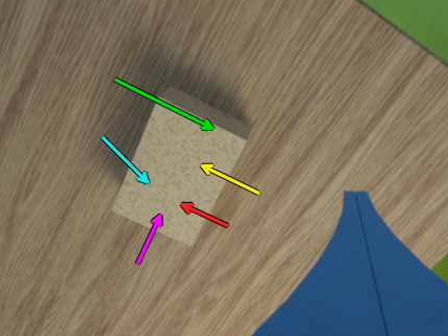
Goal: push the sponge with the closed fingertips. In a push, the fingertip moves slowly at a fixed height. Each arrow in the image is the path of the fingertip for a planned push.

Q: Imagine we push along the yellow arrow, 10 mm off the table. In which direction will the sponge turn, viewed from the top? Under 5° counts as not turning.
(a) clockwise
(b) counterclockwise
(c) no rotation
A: b
